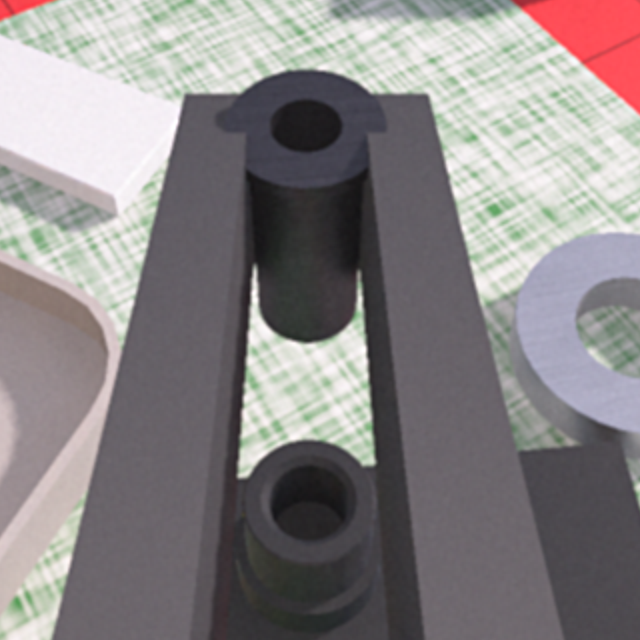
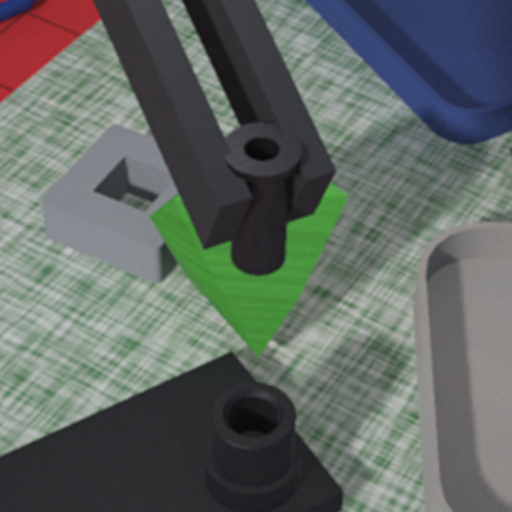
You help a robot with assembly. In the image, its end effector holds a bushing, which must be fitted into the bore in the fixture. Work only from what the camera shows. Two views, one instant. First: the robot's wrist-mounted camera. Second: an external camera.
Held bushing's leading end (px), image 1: [307, 301]
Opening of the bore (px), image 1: [309, 499]
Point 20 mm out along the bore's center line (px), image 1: [309, 443]
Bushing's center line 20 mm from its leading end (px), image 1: [306, 203]
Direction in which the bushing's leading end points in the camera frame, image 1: [0.01, 0.65, 0.76]
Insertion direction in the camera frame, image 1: [0.01, 0.64, 0.77]
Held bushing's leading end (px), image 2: [258, 256]
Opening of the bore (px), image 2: [253, 413]
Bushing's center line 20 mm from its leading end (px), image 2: [260, 193]
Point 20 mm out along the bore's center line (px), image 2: [254, 364]
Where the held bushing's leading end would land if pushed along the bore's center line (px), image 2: [254, 414]
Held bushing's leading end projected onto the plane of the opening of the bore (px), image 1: [307, 498]
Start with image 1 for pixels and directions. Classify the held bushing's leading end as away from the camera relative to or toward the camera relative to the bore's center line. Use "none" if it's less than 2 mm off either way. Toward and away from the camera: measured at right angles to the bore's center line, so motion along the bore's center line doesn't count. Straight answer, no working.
none
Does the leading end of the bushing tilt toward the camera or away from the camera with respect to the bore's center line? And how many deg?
0°
